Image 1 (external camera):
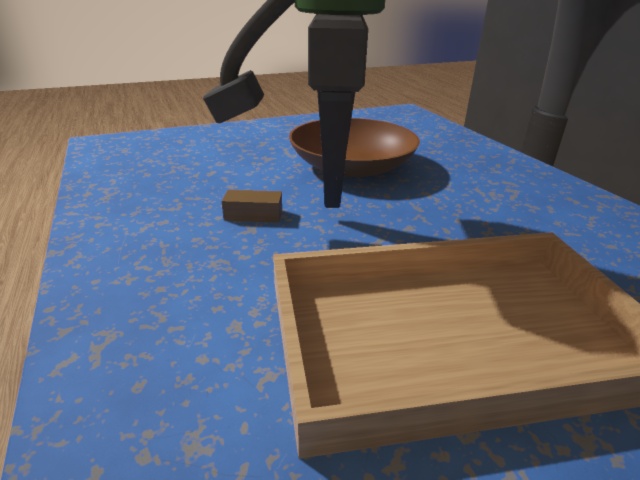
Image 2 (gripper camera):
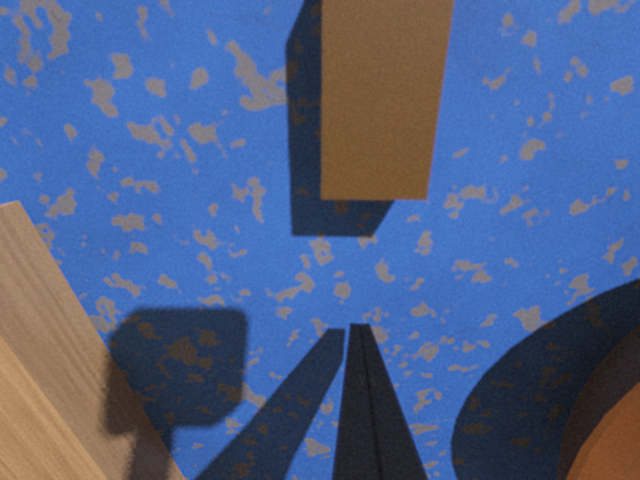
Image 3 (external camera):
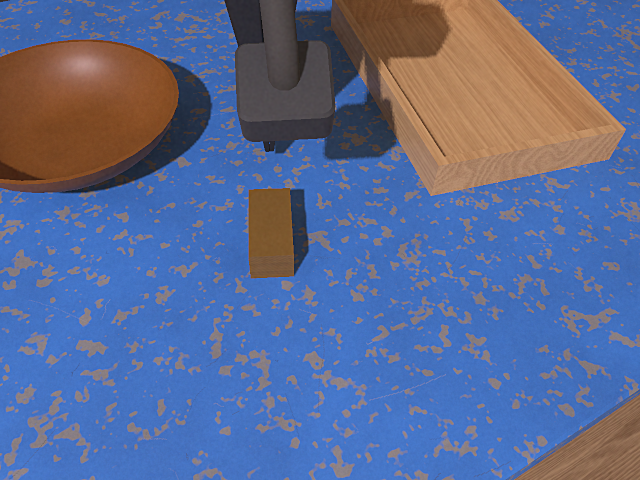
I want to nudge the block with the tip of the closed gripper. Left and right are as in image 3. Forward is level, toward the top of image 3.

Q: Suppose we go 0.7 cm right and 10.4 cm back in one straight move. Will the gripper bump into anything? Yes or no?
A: Yes
